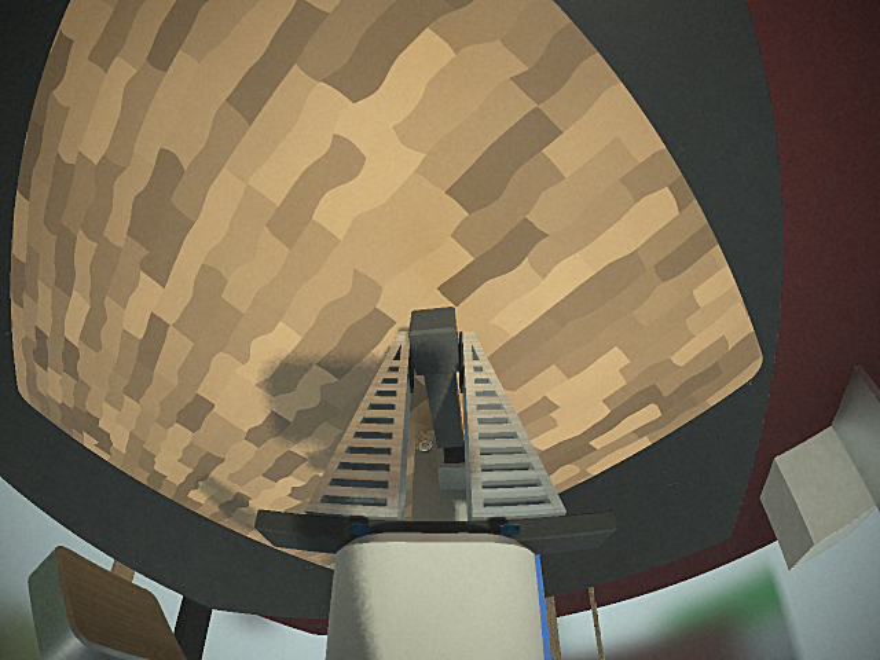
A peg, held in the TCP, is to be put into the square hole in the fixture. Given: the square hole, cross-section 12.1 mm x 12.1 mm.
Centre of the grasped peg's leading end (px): [450, 437]
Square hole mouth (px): [457, 451]
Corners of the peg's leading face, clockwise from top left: [437, 429], [462, 427], [463, 446], [437, 448]
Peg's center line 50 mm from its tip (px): [435, 341]
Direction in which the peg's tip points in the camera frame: [0.12, 0.83, 0.54]
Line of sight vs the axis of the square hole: 35 degrees
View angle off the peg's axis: 42 degrees
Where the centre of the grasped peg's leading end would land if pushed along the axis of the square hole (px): [450, 445]
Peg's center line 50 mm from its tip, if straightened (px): [445, 348]

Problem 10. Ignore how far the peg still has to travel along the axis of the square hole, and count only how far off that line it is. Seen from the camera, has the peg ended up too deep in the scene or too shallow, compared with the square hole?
Too deep

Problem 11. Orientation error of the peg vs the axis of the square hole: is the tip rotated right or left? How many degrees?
Right, 4 degrees

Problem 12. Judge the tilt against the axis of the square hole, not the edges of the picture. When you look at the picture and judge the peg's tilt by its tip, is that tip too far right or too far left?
The tip is too far right.

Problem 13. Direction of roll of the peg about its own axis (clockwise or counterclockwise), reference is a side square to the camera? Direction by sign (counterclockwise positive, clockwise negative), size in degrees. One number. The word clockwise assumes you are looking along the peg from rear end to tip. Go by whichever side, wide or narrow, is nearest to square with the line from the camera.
-6

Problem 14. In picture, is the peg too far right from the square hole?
No

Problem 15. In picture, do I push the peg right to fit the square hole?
Yes

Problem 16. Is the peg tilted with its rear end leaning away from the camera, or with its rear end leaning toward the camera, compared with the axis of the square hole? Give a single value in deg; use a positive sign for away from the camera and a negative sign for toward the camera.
5

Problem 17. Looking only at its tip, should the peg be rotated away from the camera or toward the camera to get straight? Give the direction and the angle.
Away from the camera, 5°
